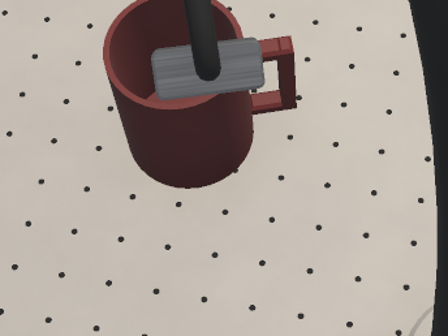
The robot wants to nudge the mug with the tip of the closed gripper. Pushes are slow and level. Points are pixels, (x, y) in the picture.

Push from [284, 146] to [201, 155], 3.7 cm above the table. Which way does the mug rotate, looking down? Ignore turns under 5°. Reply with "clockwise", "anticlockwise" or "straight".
clockwise
